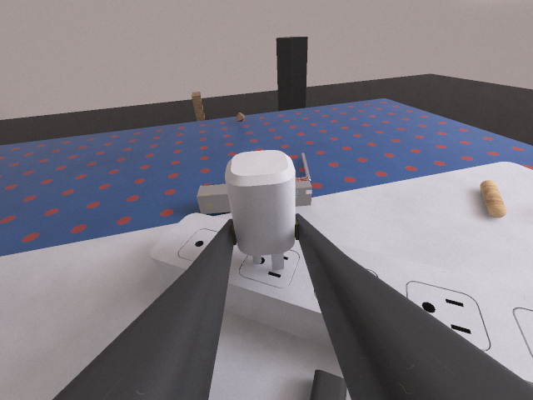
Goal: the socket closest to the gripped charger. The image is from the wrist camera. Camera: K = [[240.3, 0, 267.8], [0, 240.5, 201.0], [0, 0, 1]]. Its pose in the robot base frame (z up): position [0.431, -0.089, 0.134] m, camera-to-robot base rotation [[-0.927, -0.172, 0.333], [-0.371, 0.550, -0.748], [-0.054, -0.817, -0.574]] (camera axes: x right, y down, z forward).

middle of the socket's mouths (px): [269, 263]
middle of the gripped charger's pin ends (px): [267, 260]
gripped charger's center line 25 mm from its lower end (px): [264, 227]
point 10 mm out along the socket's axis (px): [268, 250]
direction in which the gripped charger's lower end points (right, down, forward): [0.06, 0.82, 0.57]
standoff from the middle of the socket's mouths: 1.1 mm
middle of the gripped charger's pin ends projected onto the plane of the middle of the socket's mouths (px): [268, 262]
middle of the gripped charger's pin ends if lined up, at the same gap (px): [269, 261]
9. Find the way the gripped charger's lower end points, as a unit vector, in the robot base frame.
[0.00, 0.00, -1.00]
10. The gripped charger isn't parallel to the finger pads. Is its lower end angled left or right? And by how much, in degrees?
0.5 deg right
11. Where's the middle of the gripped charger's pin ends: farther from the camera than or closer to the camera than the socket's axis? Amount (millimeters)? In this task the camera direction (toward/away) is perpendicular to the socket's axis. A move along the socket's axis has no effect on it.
0.9 mm farther
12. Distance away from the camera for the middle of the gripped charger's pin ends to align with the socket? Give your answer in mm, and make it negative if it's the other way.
-0.9
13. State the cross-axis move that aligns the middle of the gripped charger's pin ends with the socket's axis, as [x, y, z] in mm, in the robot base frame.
[-1.2, 0.4, 0.0]
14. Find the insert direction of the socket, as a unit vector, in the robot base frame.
[0.00, 0.00, -1.00]
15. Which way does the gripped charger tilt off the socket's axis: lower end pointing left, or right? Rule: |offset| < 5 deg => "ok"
ok
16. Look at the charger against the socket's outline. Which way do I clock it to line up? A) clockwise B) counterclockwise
A
